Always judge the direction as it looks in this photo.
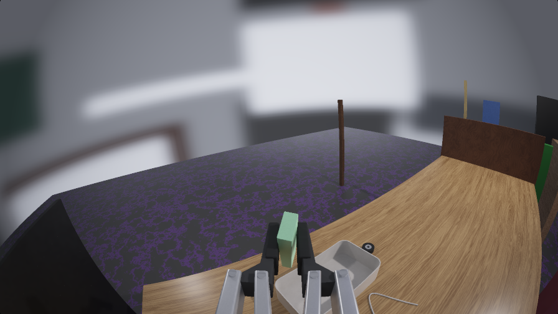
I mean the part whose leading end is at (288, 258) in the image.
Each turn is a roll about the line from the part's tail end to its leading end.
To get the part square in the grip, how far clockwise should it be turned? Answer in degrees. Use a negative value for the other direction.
-13
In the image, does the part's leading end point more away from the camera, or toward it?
Away
